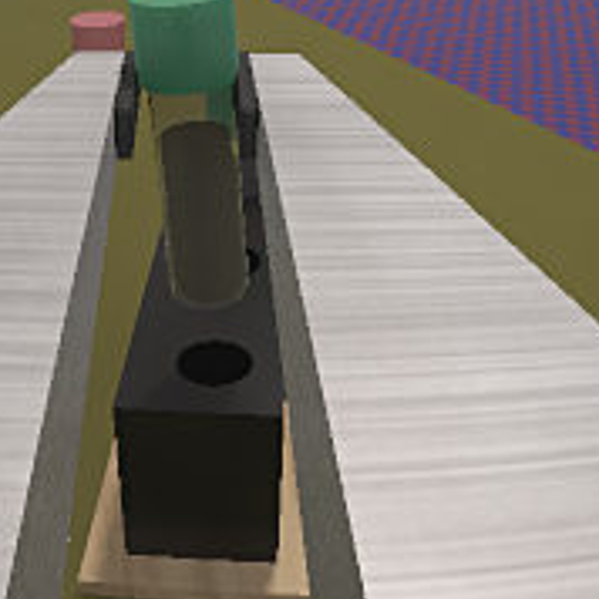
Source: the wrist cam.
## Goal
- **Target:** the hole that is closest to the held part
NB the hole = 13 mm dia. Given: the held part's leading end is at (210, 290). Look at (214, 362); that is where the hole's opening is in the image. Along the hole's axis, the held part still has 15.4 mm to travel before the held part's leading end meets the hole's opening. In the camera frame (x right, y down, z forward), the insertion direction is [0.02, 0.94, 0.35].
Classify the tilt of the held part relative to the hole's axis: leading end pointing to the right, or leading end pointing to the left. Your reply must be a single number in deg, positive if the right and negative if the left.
4
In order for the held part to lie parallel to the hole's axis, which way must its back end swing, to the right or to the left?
Right
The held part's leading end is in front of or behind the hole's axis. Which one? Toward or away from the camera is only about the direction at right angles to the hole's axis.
In front
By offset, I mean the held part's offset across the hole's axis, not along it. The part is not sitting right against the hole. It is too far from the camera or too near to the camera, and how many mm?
Too near to the camera, by 1.4 mm.
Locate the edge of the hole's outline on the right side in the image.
(253, 362)
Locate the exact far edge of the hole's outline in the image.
(214, 340)
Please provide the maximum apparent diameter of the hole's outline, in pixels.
77 px
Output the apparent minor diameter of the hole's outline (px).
46 px
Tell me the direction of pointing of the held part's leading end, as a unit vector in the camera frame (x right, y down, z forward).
[0.09, 0.93, 0.34]
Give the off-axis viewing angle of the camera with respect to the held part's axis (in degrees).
58 degrees
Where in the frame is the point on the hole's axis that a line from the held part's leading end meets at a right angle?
(213, 285)
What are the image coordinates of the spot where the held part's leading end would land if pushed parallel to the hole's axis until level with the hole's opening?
(211, 367)
